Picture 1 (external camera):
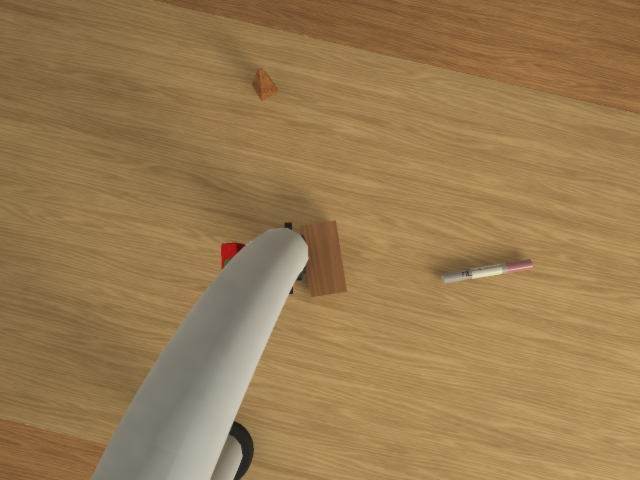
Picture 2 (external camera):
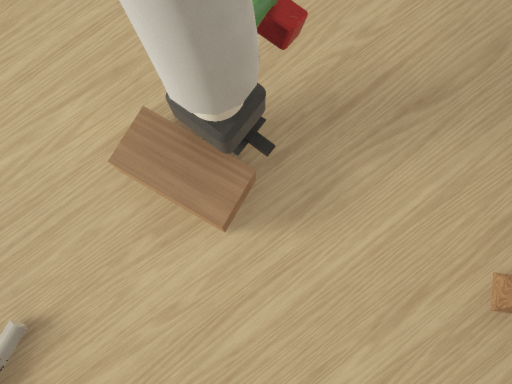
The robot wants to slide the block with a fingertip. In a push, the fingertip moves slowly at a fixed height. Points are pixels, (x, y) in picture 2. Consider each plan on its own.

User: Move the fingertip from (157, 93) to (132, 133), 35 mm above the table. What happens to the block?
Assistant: It slides, and turns counterclockwise by about 25° (seen from above).

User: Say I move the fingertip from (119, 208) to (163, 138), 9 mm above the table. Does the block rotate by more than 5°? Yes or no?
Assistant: Yes

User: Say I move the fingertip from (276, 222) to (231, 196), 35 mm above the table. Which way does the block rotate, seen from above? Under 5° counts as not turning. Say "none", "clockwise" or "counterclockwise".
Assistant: none
